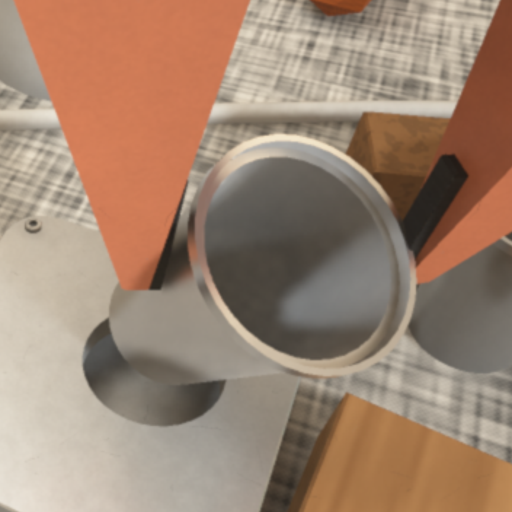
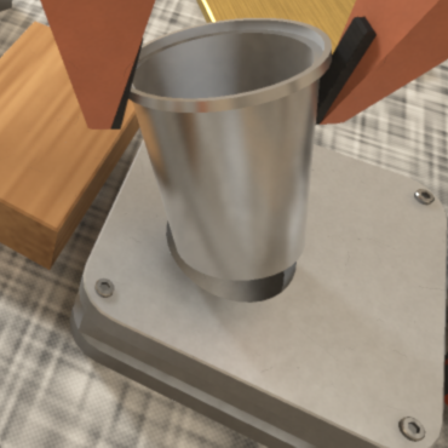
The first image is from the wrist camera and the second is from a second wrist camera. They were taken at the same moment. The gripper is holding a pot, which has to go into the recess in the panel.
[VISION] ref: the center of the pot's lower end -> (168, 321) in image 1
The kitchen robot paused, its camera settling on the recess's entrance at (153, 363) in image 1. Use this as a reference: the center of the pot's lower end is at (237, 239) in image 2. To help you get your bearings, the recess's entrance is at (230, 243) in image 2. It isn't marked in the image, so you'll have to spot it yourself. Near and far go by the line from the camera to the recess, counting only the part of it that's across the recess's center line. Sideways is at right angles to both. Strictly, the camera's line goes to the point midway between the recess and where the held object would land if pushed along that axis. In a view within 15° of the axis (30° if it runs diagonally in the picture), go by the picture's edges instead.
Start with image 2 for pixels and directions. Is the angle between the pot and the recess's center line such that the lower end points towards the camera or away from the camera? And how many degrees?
towards, 7 degrees

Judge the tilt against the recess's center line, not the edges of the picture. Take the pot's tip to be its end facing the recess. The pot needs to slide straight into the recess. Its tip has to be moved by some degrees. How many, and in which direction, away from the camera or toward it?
7 degrees, away from the camera.

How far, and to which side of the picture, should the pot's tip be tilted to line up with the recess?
28° to the left

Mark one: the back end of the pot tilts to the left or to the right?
left

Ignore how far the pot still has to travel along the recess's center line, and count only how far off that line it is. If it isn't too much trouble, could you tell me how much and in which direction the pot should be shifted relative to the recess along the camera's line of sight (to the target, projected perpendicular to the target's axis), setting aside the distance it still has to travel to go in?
4.5 mm away from the camera

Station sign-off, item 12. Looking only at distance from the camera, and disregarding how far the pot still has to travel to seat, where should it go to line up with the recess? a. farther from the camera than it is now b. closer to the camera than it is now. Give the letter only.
a
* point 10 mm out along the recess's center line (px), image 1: (160, 333)
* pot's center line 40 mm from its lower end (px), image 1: (305, 252)
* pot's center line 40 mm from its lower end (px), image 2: (217, 60)
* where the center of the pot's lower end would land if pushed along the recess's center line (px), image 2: (224, 259)
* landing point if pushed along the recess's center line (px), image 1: (162, 346)

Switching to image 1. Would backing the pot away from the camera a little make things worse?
Yes

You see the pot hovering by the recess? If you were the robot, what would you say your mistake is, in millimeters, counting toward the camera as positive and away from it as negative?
-4.5 mm

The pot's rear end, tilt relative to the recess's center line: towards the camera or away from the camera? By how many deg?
towards, 17 degrees

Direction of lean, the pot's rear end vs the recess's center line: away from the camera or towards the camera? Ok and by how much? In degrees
towards, 17 degrees
